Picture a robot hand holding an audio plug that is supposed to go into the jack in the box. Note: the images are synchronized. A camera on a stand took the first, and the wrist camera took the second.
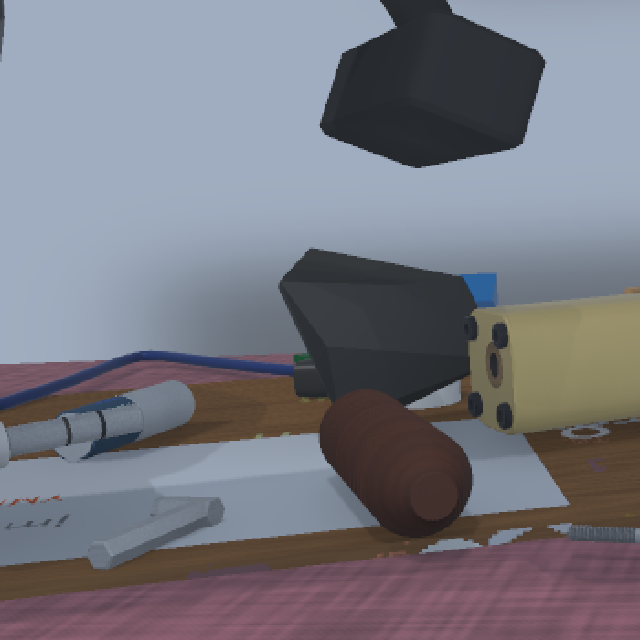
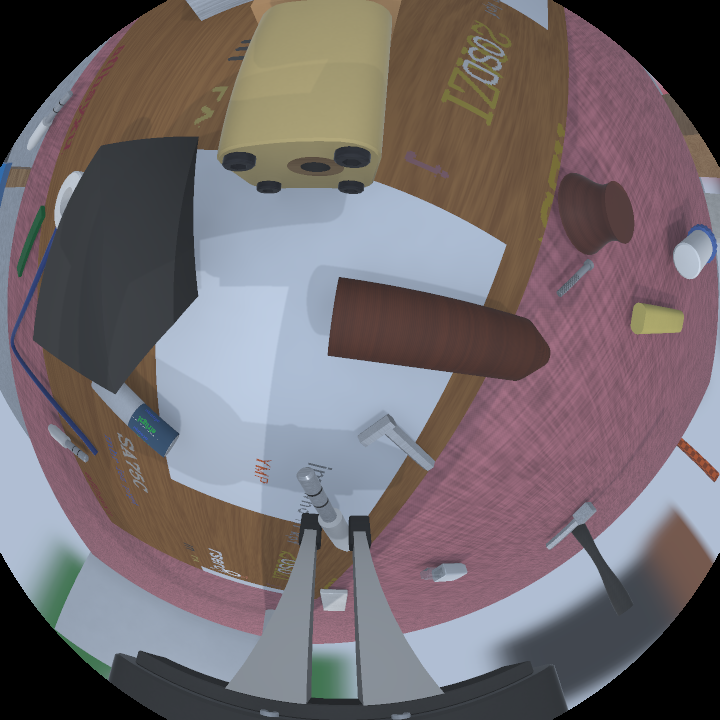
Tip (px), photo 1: x=140, y=416
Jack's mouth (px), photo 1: x=494, y=365
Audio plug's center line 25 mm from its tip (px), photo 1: x=25, y=439
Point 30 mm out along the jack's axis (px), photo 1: x=380, y=378
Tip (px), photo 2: x=304, y=472
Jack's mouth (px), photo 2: x=315, y=167
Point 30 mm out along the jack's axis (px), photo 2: x=305, y=298
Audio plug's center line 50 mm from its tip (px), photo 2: x=342, y=537
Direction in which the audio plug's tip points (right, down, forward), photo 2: [-0.21, -0.89, -0.40]
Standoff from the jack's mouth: 85.9 mm
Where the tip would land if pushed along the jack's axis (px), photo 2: x=308, y=170
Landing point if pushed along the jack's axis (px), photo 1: x=492, y=373

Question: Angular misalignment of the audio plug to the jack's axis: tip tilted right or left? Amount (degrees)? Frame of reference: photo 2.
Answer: Left, 17°

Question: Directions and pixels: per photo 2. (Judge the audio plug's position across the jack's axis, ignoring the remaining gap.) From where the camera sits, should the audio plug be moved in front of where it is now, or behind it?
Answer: in front

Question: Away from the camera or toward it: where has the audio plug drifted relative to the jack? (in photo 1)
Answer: Away from it

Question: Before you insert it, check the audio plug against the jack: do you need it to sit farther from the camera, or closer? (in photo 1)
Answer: Closer
